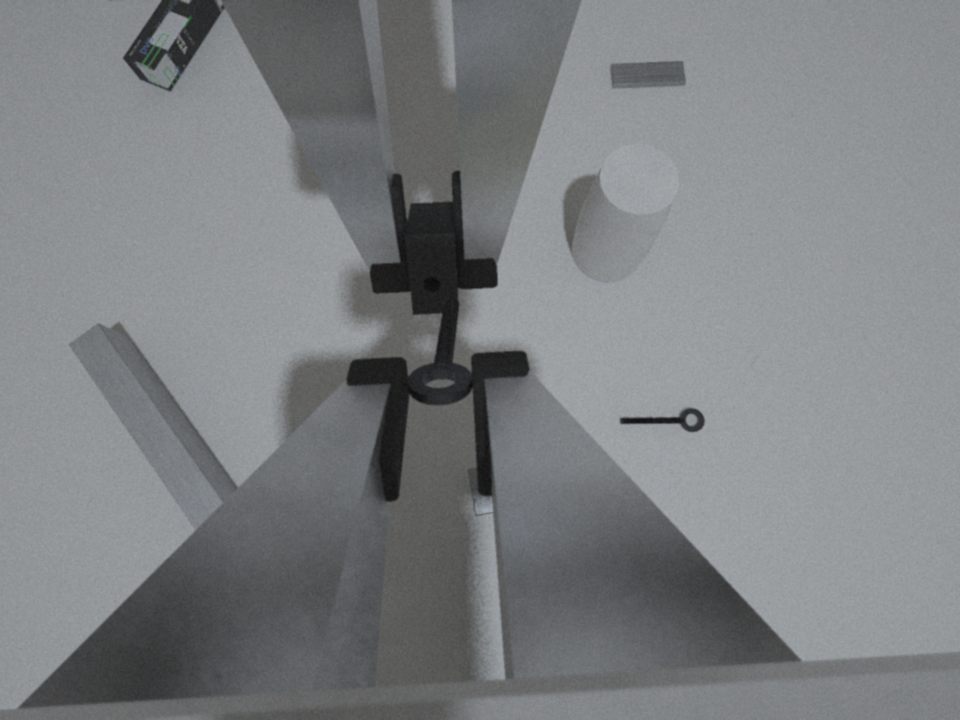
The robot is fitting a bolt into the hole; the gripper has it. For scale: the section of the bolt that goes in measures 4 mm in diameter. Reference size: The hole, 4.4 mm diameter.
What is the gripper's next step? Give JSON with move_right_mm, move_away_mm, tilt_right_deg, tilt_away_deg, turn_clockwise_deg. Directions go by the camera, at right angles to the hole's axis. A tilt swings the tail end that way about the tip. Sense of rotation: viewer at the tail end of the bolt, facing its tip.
{"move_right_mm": -5.2, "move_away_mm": -0.9, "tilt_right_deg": 4, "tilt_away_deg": 1, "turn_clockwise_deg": 0}
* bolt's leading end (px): (451, 303)
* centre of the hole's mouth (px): (432, 285)
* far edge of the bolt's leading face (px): (451, 310)
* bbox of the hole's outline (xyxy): [423, 277, 440, 292]
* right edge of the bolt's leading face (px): (459, 303)
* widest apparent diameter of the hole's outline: 17 px
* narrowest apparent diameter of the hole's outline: 15 px
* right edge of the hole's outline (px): (440, 285)
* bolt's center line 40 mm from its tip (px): (439, 390)
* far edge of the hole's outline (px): (431, 292)
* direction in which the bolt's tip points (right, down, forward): [0.02, -0.50, 0.87]
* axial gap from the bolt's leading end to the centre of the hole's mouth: 8 mm
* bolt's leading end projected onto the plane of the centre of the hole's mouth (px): (451, 289)
